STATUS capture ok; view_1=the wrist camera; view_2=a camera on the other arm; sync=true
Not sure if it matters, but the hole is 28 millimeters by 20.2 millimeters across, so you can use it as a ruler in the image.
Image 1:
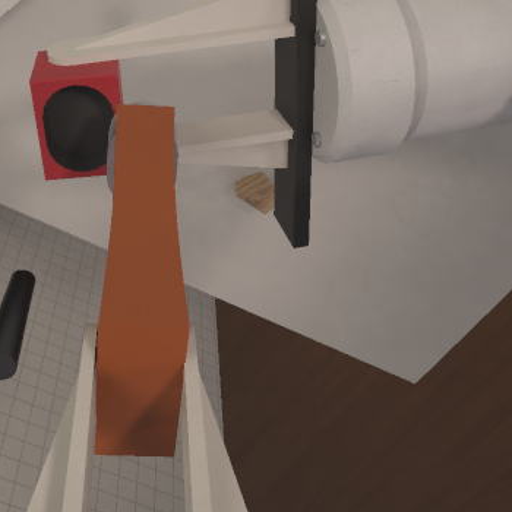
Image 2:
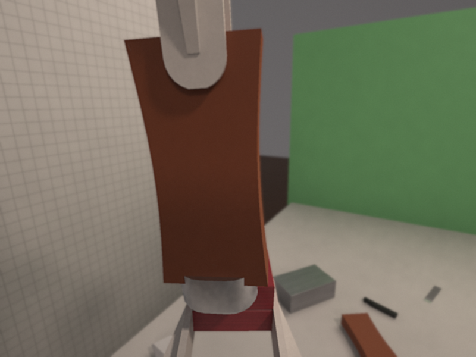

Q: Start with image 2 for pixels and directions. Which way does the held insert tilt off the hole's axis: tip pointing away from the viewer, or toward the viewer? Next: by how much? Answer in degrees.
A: Toward, 3 degrees
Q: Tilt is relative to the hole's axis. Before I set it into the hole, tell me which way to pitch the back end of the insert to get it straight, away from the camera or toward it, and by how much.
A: Toward the camera by 3°
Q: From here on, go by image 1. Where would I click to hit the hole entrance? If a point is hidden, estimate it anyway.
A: (80, 129)
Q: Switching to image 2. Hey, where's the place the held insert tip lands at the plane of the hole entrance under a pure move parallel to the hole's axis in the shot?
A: (220, 296)
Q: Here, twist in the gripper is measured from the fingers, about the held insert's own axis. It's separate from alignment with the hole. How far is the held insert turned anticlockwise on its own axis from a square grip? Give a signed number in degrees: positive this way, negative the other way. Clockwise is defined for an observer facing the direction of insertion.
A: -3
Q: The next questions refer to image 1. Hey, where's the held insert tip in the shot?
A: (142, 139)
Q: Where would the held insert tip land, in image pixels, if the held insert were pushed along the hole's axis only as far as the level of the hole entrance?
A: (142, 137)
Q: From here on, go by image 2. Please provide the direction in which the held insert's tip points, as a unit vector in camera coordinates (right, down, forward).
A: [0.05, 0.95, 0.30]
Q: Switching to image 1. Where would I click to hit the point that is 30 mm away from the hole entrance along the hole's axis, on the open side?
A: (73, 187)
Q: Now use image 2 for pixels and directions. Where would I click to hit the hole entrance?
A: (233, 265)
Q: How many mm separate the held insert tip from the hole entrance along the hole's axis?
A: 1.1 mm
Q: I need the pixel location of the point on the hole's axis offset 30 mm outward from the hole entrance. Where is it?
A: (233, 201)
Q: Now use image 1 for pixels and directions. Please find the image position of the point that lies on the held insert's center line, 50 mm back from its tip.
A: (140, 262)
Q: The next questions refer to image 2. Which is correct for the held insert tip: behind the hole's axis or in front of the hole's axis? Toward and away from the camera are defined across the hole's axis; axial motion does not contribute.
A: In front
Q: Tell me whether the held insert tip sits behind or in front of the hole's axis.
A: In front
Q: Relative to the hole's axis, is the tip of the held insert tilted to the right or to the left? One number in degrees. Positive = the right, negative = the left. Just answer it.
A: 3
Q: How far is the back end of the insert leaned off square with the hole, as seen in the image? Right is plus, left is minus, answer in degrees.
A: -3°
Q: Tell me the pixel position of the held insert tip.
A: (220, 294)
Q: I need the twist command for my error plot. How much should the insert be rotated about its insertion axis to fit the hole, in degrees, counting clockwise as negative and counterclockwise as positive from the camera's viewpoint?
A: 7°
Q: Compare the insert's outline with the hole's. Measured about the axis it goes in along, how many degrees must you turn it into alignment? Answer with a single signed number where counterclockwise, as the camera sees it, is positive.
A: +7 degrees
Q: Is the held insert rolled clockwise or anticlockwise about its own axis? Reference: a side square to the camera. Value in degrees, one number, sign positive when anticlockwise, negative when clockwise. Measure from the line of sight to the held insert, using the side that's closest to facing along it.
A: -14
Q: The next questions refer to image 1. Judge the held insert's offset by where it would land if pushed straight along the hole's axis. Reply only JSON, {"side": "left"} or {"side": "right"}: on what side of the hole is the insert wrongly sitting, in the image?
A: {"side": "right"}
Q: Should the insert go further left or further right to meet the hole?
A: left
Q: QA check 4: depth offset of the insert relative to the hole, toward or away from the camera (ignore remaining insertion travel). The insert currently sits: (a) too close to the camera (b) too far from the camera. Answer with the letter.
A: b
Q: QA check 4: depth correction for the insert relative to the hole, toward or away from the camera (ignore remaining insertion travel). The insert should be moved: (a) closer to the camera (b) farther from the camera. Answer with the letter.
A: a
